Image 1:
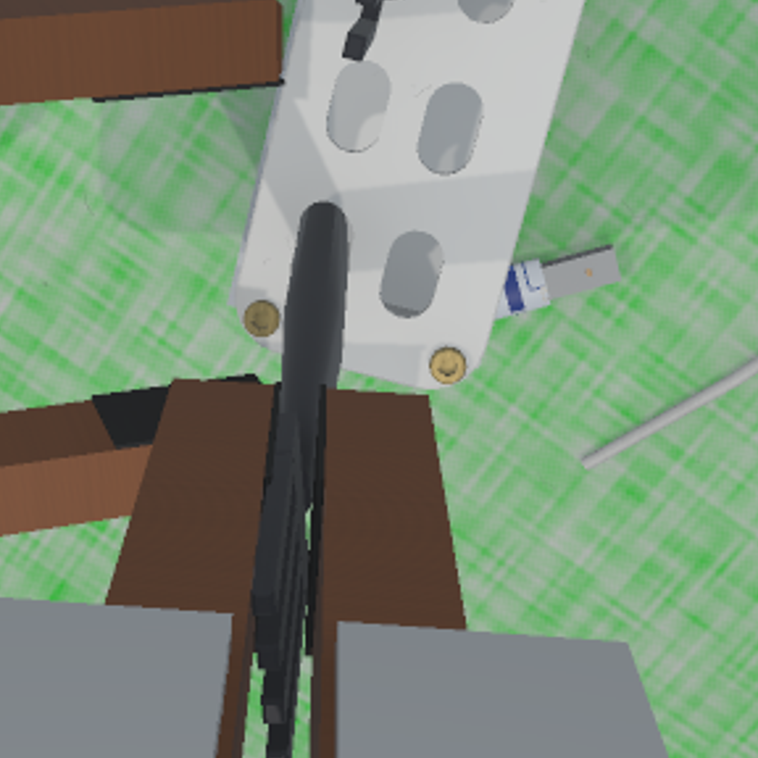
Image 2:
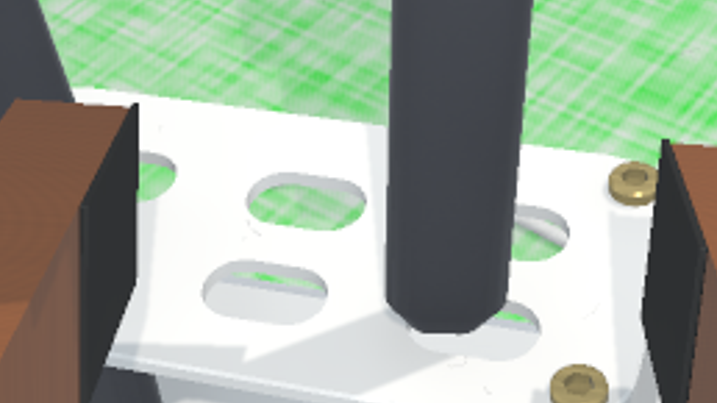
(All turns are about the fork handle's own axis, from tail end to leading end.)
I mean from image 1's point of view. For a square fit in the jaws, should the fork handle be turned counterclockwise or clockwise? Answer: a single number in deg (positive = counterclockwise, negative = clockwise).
-8

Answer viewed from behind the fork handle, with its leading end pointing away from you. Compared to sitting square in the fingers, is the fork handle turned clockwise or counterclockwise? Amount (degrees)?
counterclockwise, 8°
